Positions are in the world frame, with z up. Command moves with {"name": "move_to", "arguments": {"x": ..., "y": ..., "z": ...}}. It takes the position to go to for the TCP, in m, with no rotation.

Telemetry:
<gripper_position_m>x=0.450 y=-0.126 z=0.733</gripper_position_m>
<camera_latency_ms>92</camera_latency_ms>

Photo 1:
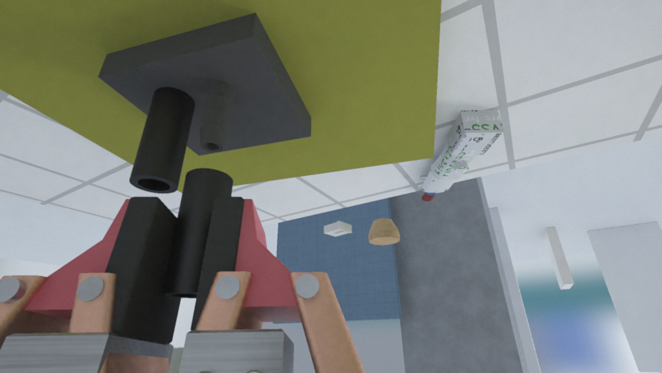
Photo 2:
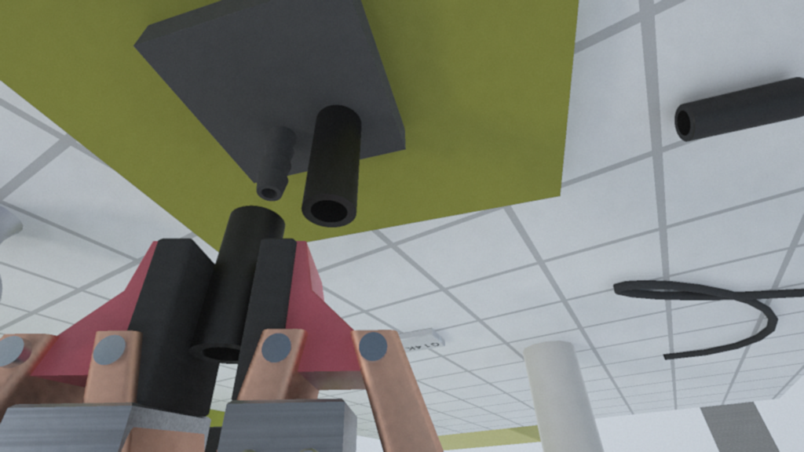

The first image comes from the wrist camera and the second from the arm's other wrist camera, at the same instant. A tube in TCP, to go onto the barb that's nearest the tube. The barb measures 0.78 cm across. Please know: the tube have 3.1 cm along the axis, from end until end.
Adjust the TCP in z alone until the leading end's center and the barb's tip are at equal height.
{"name": "move_to", "arguments": {"x": 0.450, "y": -0.126, "z": 0.724}}

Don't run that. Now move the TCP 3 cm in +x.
{"name": "move_to", "arguments": {"x": 0.480, "y": -0.126, "z": 0.733}}
